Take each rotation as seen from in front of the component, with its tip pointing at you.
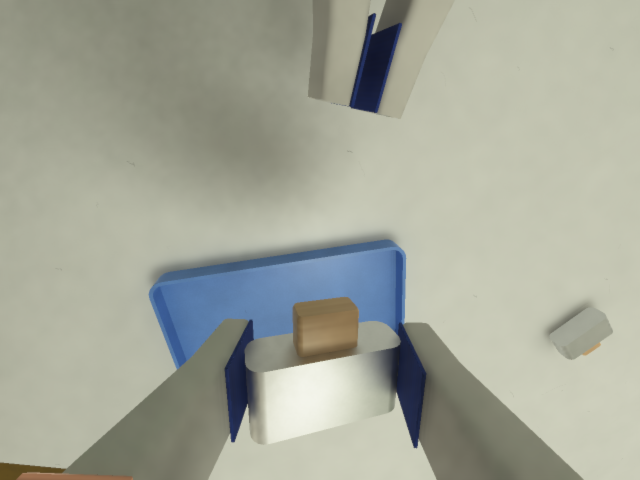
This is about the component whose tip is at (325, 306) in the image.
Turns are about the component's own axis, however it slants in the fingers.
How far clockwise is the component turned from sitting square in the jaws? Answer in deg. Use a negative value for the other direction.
-18
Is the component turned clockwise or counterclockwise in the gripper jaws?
counterclockwise
